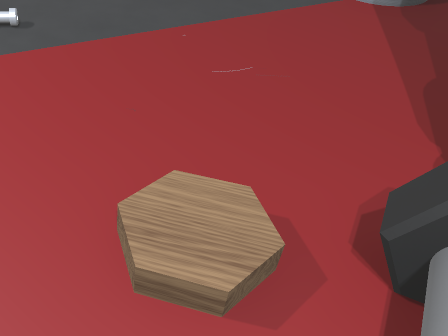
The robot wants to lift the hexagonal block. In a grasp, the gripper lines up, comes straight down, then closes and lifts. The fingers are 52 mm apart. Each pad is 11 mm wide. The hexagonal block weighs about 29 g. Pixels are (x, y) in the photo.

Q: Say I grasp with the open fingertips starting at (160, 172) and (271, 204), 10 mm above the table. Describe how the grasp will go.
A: It slips out as the fingers close.
